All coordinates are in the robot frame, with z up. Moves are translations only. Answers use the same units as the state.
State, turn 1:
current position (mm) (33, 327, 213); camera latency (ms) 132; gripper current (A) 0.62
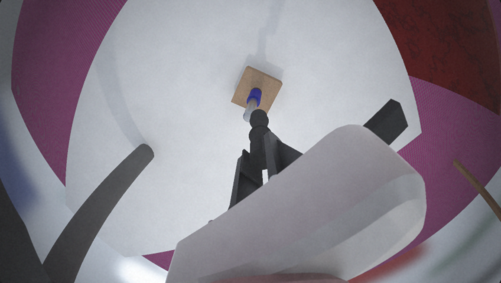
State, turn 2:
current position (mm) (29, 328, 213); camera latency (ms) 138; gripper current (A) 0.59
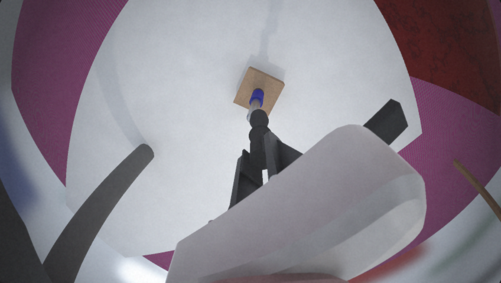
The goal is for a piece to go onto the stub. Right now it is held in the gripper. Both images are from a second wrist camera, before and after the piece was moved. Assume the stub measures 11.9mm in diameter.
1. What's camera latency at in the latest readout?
138 ms
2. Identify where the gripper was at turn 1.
(33, 327, 213)
